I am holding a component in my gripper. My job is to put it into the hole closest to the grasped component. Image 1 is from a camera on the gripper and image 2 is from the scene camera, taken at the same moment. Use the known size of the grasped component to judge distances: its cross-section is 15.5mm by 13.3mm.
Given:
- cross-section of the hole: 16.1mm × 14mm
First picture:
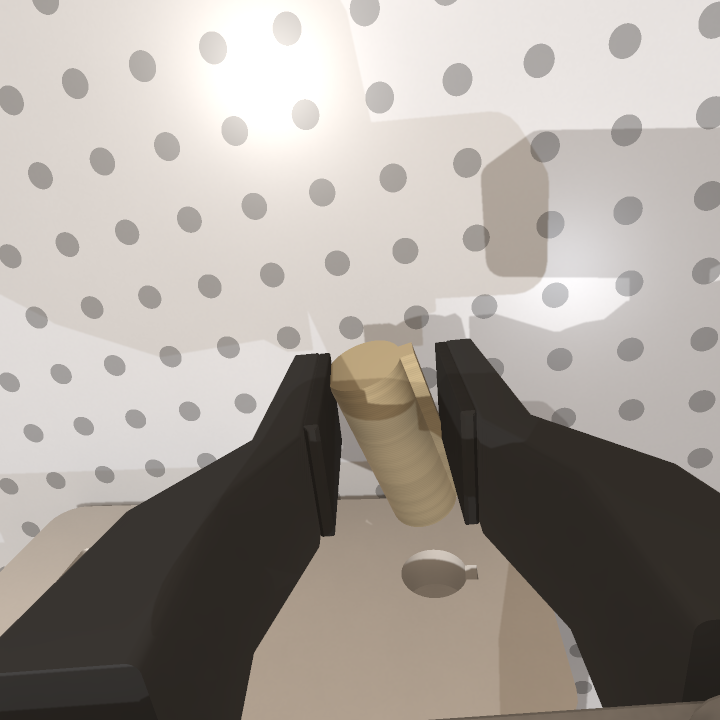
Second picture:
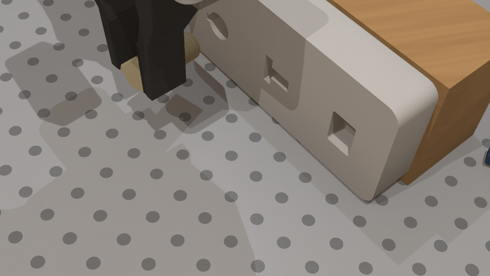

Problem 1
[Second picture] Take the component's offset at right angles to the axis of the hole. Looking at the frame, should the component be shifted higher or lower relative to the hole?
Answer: Higher
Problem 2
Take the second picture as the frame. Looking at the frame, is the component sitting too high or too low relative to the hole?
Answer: Too low
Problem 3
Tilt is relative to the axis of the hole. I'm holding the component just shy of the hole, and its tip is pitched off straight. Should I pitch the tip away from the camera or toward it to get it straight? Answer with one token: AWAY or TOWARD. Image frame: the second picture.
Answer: TOWARD
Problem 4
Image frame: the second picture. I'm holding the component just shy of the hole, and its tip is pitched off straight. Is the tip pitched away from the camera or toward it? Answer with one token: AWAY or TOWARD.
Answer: AWAY
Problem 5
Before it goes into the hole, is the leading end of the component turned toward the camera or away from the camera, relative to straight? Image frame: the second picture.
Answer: away
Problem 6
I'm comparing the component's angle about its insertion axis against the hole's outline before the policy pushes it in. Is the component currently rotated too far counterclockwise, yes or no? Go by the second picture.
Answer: Yes.
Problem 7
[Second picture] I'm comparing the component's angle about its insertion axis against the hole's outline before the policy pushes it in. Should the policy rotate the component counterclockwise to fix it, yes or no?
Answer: No.
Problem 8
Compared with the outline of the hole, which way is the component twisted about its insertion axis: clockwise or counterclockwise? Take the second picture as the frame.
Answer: It's twisted counterclockwise.
